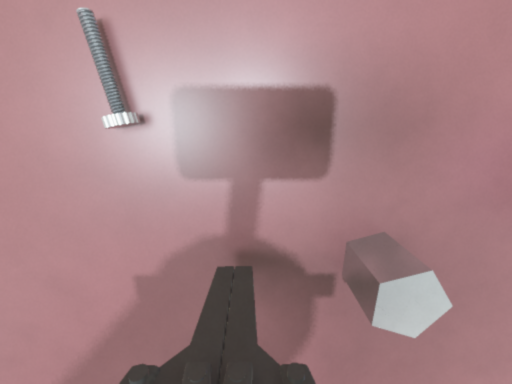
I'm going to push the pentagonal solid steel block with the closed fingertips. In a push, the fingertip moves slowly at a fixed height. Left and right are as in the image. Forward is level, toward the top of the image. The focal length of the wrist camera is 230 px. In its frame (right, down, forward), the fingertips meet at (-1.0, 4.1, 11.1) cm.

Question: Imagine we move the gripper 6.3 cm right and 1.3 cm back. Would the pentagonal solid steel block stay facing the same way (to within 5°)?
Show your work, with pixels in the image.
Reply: The push goes from (235, 277) to (362, 299).
In the image, it goes mostly right.
The center of mass is at (386, 278).
The push's line passes below the center of mass.
Pushing right, below the center of mass, turns it counterclockwise.
Answer: No.
